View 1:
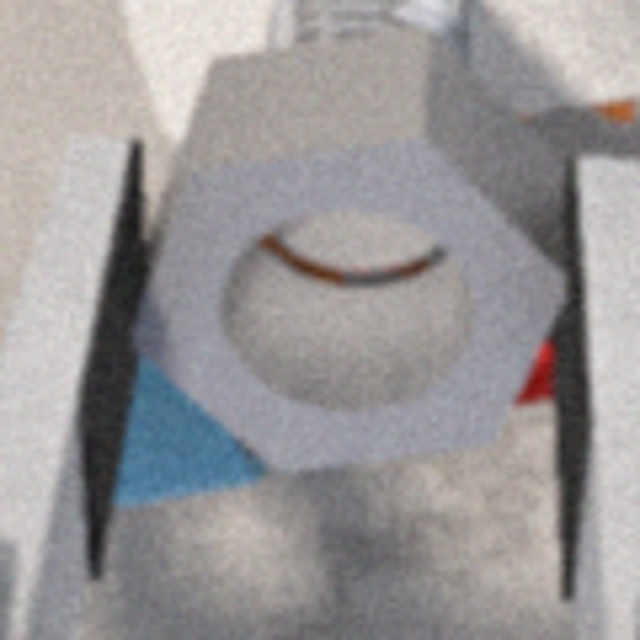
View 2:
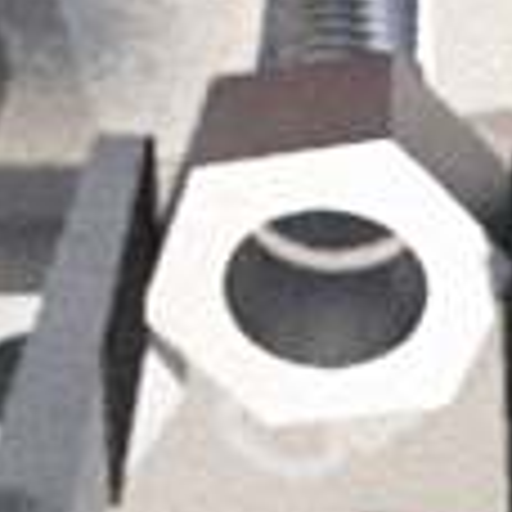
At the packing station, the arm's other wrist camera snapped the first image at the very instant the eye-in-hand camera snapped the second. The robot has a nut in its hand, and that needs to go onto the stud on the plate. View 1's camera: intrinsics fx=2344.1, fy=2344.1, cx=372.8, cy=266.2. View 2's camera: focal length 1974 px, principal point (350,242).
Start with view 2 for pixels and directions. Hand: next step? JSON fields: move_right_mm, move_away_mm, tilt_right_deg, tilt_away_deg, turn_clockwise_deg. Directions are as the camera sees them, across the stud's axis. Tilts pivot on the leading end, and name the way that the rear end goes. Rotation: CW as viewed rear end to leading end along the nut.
{"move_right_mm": -0.1, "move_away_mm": 0.0, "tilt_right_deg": 0, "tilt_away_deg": 0, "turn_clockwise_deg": 0}
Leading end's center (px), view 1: (356,194)
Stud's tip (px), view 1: (358,187)
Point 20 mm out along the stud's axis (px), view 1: (348,329)
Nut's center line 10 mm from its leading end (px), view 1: (351,262)
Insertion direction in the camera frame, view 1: [0.04, -0.60, 0.80]
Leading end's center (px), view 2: (333,189)
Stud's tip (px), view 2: (332,184)
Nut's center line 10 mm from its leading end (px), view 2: (329,247)
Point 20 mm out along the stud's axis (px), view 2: (323,303)
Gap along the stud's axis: 1.1 mm
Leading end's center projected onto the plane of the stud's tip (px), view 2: (334,184)
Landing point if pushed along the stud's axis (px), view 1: (356,187)
